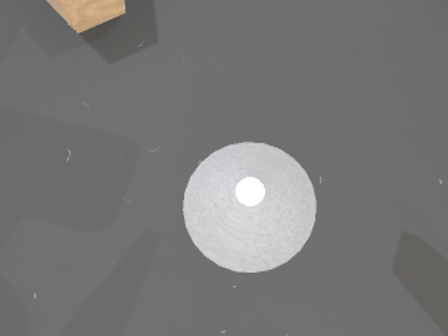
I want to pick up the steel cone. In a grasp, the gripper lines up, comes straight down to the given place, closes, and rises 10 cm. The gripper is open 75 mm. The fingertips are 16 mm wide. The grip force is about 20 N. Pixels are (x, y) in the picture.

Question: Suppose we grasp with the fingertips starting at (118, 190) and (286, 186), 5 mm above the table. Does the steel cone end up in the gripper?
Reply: No
